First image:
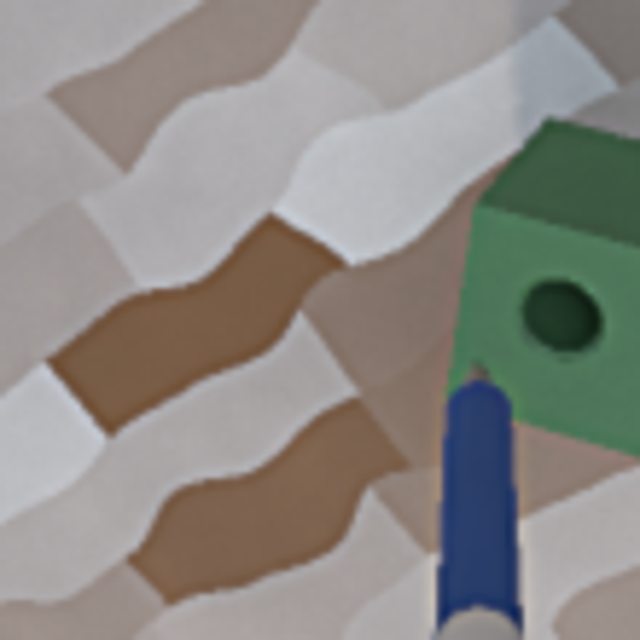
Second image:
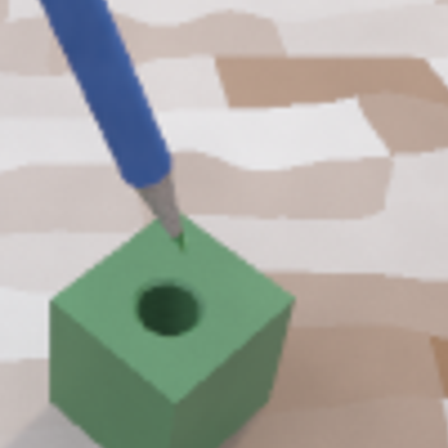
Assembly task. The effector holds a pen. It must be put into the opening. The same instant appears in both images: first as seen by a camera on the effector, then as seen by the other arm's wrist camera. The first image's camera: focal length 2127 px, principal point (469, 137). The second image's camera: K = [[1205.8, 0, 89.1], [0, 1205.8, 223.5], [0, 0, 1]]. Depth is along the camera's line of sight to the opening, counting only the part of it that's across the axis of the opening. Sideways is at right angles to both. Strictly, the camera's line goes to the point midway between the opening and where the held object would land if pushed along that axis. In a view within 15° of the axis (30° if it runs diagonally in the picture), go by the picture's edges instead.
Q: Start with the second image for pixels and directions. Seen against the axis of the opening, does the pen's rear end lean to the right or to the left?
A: left
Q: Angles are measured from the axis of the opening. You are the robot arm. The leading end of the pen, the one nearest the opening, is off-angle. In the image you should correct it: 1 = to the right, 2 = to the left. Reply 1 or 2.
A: 2
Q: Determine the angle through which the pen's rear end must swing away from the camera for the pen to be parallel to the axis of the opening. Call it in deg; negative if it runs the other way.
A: 0
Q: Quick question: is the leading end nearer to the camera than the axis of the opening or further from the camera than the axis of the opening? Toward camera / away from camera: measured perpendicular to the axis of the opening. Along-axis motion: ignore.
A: nearer
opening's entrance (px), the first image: (559, 319)
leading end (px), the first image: (478, 362)
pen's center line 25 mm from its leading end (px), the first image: (478, 431)
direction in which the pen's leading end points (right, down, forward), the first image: [0.00, -0.21, 0.98]
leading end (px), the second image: (184, 250)
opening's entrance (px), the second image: (168, 306)
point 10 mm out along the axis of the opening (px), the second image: (172, 270)
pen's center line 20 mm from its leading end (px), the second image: (144, 162)
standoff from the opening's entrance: 22.2 mm
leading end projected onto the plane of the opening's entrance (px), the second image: (173, 333)
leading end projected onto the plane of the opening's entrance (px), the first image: (532, 287)
